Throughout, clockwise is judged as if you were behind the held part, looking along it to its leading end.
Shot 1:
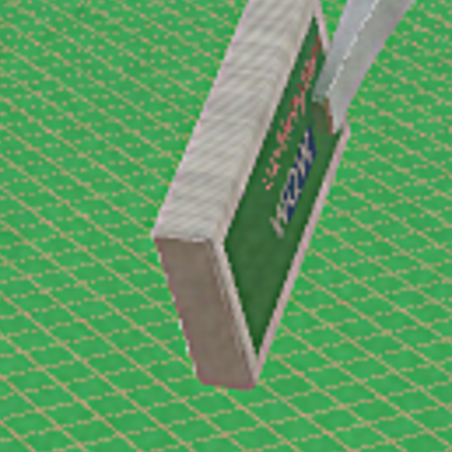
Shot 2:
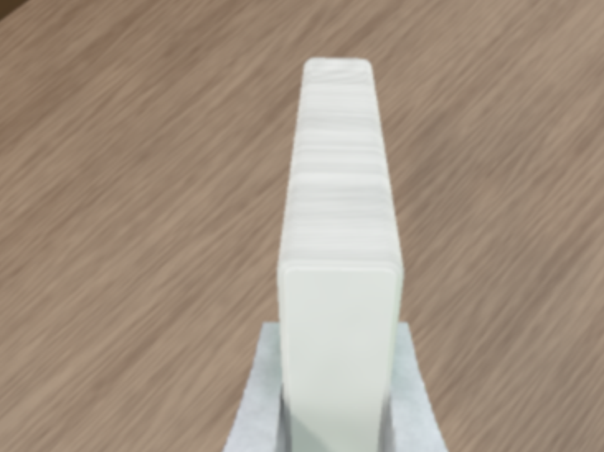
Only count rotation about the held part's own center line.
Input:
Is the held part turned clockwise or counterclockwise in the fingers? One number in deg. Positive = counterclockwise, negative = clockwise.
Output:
-1

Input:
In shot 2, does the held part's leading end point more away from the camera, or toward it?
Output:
Away
